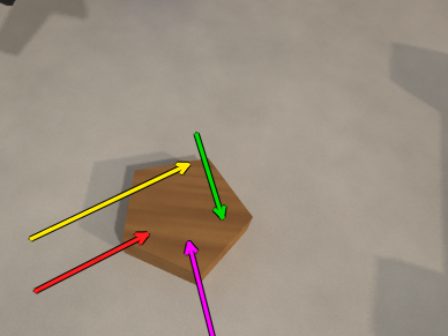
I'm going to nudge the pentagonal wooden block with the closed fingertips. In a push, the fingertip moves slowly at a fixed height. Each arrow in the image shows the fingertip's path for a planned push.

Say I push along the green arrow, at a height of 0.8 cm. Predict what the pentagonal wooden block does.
It slides, and turns clockwise by about 35° (seen from above).
